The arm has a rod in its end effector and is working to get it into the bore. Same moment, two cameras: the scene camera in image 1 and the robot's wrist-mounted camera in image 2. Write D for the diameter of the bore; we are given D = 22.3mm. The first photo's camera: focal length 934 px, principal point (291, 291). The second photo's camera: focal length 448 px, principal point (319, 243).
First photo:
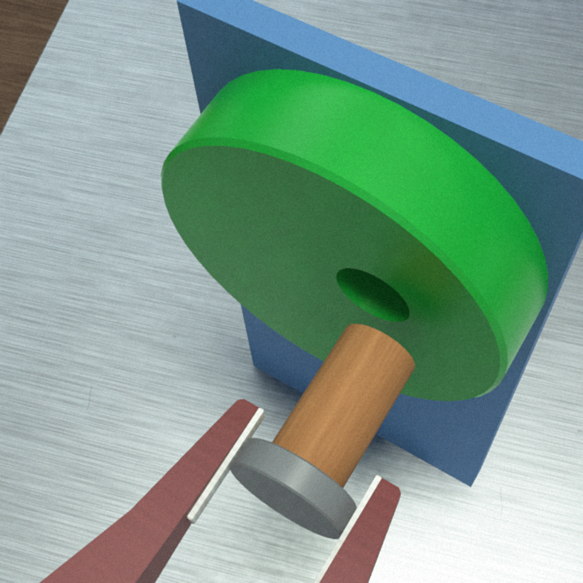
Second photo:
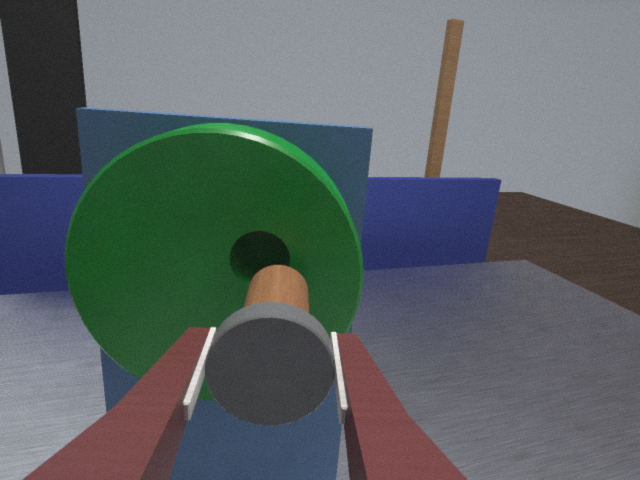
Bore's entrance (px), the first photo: (372, 295)
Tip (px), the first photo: (379, 348)
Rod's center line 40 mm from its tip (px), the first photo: (301, 473)
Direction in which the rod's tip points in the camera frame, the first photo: [0.52, -0.76, 0.37]
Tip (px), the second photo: (278, 292)
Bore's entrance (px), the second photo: (259, 259)
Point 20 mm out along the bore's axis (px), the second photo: (254, 281)
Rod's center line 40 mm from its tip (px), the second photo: (272, 355)
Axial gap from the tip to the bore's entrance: 8.9 mm
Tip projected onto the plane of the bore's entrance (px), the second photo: (279, 282)
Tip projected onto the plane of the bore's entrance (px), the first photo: (395, 322)
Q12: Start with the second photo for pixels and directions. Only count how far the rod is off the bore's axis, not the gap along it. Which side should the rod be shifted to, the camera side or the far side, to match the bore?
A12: The camera side, 7.9 mm.
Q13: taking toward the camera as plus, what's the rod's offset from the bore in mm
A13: -7.9 mm
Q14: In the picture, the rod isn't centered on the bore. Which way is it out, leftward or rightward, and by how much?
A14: Rightward, 8.4 mm
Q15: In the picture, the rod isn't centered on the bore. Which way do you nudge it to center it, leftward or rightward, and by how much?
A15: Leftward, 8.4 mm
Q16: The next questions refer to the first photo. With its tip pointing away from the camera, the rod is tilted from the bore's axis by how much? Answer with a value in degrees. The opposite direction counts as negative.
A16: 0.0
